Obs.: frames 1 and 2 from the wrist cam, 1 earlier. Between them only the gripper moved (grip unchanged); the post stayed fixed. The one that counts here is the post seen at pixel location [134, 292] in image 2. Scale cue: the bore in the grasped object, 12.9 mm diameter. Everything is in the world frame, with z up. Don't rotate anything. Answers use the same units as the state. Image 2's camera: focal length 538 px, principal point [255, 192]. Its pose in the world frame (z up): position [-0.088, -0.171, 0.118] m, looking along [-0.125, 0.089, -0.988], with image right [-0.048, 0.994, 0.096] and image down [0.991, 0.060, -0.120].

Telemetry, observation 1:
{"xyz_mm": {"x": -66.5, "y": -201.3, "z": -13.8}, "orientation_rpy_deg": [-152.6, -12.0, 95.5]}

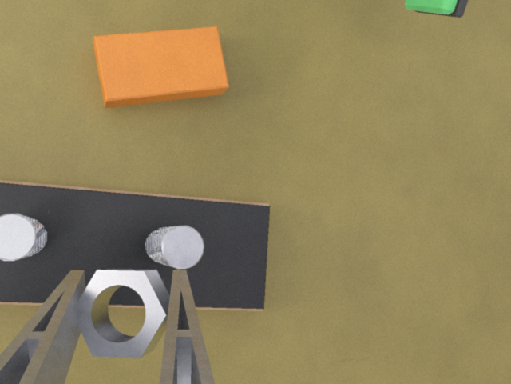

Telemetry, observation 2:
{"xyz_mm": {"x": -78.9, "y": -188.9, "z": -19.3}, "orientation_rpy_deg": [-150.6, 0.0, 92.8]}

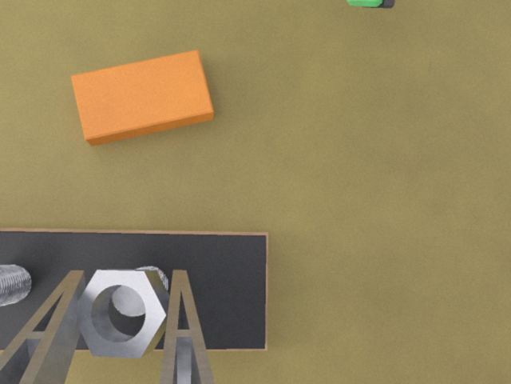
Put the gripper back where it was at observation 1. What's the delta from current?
{"x": 12.4, "y": -12.4, "z": 5.5}

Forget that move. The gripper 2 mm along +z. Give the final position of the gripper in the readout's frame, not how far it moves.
{"x": -78.9, "y": -188.9, "z": -17.3}
